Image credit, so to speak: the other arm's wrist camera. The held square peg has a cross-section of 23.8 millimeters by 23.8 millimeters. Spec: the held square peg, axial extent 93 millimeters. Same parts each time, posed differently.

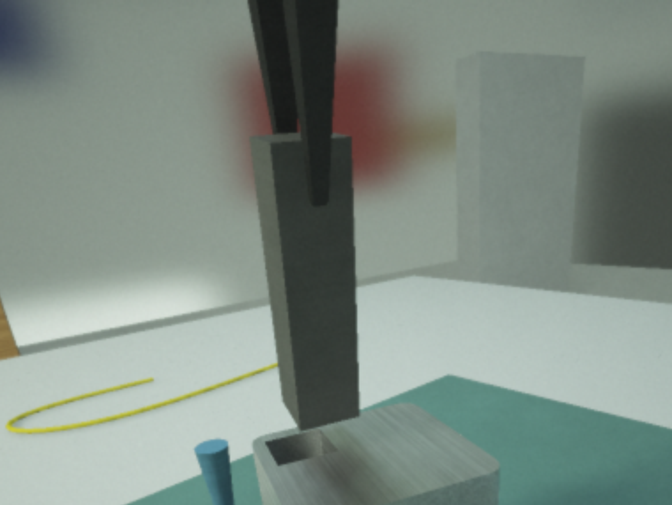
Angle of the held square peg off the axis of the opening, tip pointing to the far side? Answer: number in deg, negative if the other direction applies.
10.2
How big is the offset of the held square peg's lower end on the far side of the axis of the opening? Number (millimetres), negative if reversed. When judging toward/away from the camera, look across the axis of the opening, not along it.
1.9
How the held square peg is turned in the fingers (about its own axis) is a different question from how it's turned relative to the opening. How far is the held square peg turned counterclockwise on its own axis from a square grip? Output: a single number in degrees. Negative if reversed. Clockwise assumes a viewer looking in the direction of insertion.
0.0
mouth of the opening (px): (300, 446)
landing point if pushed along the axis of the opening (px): (324, 440)
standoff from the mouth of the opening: 13.9 mm

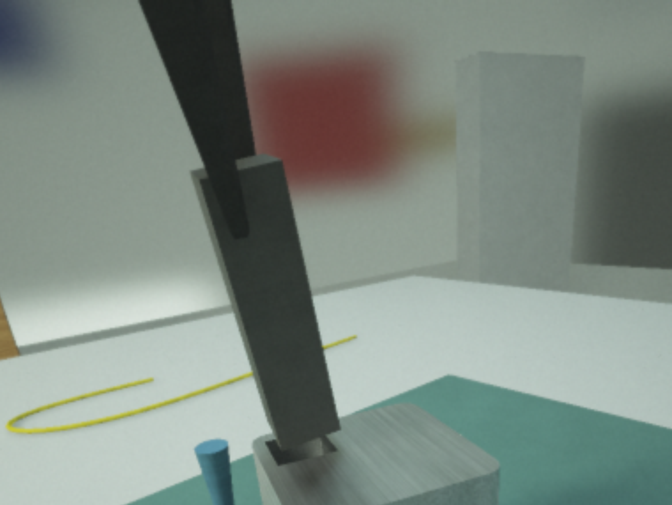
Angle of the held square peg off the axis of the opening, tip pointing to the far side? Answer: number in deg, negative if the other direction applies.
10.1
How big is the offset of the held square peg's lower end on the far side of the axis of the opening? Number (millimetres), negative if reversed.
1.1
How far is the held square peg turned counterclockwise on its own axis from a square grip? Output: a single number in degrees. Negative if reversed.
21.2
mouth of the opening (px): (300, 446)
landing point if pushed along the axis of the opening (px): (305, 444)
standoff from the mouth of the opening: 8.3 mm

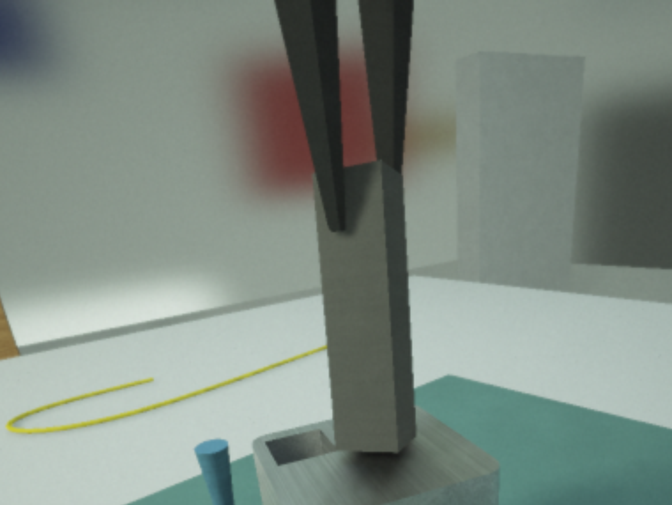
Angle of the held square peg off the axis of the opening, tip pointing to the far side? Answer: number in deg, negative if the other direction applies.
-12.0
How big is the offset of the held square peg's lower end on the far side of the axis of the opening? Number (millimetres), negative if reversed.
-12.1
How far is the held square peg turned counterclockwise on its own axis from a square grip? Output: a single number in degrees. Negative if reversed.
17.3
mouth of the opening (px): (300, 446)
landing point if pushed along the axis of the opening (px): (377, 451)
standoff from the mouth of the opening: 3.3 mm

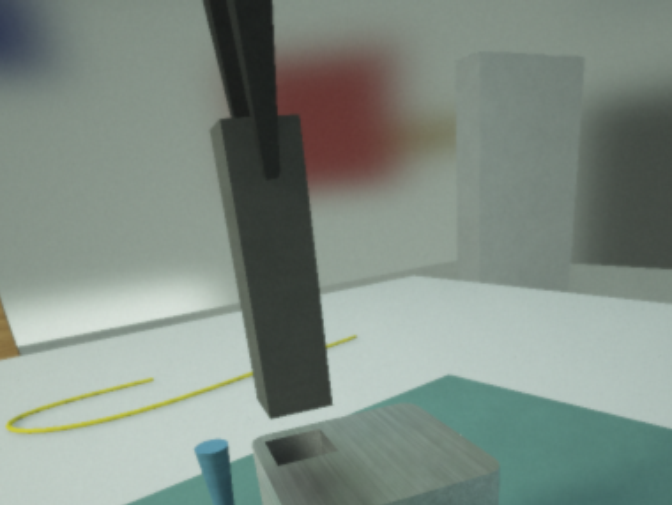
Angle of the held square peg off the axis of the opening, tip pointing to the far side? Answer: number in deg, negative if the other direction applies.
0.0
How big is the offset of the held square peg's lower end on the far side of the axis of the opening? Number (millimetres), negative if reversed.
0.0
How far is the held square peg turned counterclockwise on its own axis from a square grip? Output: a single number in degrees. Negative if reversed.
0.0
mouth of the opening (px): (300, 446)
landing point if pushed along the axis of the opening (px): (300, 446)
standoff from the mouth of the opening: 18.7 mm

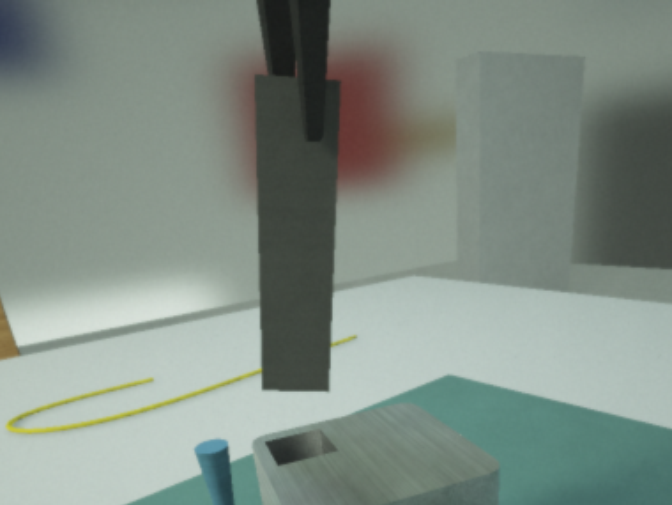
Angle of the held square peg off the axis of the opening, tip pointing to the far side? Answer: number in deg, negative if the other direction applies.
3.5
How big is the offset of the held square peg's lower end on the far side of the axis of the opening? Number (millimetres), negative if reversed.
-0.9
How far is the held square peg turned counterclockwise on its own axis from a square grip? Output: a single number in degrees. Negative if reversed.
-16.1
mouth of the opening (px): (300, 446)
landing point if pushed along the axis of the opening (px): (305, 446)
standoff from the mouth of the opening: 27.9 mm

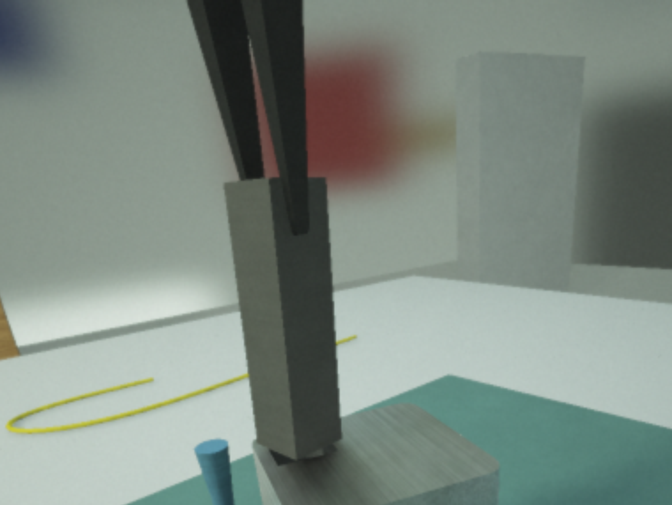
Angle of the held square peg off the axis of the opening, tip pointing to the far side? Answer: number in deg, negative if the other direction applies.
-0.6
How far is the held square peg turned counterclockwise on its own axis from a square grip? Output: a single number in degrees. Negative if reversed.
13.5
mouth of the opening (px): (300, 446)
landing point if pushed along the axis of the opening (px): (300, 446)
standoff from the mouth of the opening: 2.1 mm

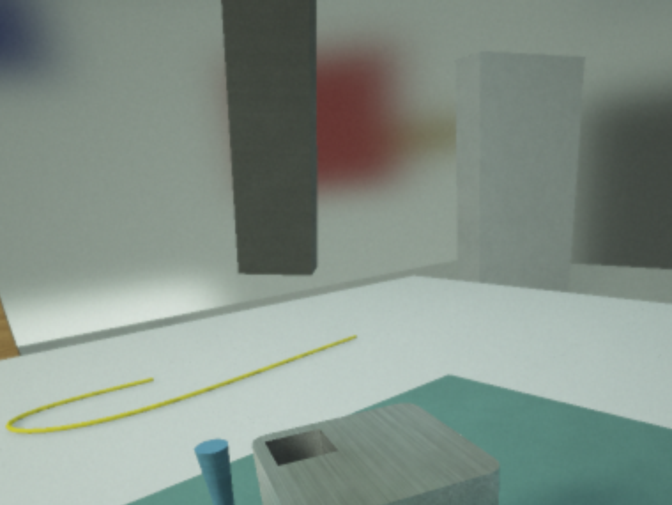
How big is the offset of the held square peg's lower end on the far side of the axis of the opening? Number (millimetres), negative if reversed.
-1.1
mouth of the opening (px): (300, 446)
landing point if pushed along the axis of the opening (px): (305, 446)
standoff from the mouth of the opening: 67.5 mm

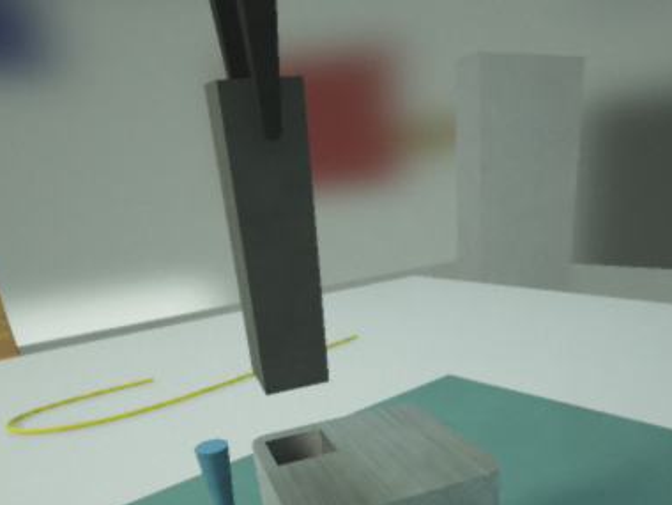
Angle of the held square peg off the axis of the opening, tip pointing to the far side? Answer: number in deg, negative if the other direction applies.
7.8
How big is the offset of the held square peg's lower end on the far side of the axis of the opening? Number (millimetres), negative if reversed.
1.9
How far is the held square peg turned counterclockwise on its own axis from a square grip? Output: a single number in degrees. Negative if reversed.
-0.3
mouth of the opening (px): (300, 446)
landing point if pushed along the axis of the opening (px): (299, 444)
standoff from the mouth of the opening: 28.7 mm
